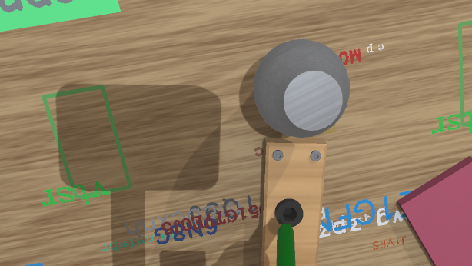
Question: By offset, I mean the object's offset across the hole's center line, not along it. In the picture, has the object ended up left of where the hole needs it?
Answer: Yes
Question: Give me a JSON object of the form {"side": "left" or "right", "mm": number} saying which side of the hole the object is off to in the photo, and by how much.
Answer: {"side": "left", "mm": 4.2}
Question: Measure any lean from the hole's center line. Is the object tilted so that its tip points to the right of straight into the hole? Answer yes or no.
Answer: yes
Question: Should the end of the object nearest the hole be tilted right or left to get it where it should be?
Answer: left
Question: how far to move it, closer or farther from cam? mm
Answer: farther, 1.6 mm
